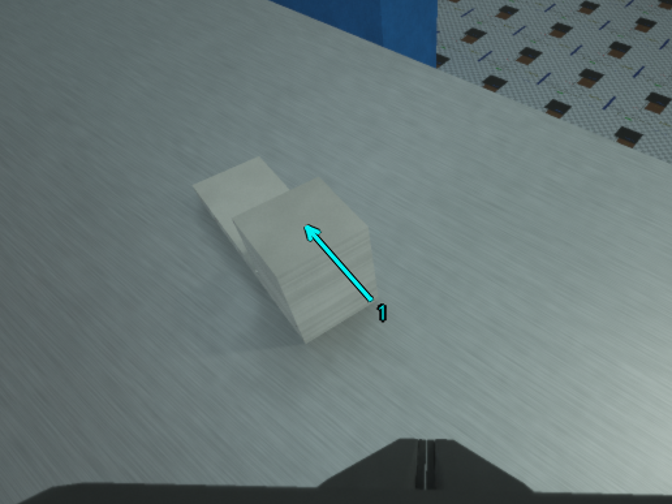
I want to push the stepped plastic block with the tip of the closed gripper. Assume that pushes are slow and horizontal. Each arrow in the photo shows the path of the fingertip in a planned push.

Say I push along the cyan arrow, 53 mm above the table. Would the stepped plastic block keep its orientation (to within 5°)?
Yes.
